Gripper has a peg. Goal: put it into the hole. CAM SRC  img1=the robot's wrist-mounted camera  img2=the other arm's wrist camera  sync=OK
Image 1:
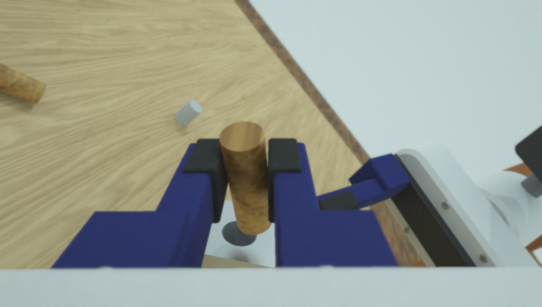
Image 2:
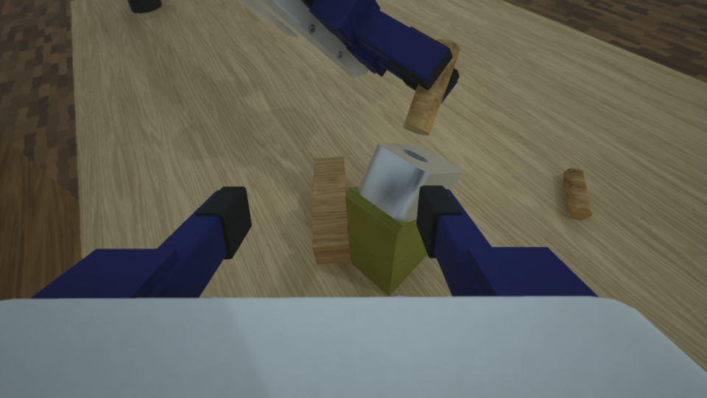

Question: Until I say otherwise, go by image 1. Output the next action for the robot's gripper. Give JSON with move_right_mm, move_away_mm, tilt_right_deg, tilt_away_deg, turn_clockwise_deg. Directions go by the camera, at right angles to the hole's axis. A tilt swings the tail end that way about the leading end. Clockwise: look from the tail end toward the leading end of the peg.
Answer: {"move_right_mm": -5.1, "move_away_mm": 4.1, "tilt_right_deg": 13, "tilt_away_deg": 14, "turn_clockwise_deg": 0}
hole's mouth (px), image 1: (239, 233)
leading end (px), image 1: (254, 219)
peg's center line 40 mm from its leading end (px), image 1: (244, 149)
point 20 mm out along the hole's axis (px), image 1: (246, 198)
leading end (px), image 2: (416, 130)
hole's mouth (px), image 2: (415, 155)
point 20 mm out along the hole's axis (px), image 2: (432, 122)
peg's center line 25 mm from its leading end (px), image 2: (432, 85)
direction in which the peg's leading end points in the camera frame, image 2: [-0.33, 0.94, 0.07]
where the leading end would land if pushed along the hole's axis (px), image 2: (405, 152)
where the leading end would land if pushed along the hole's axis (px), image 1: (249, 242)
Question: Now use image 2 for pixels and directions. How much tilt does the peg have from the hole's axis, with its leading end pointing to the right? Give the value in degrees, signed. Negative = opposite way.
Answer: 7.1
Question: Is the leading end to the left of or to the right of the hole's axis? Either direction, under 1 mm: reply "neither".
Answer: left
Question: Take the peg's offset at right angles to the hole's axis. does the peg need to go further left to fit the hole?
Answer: no
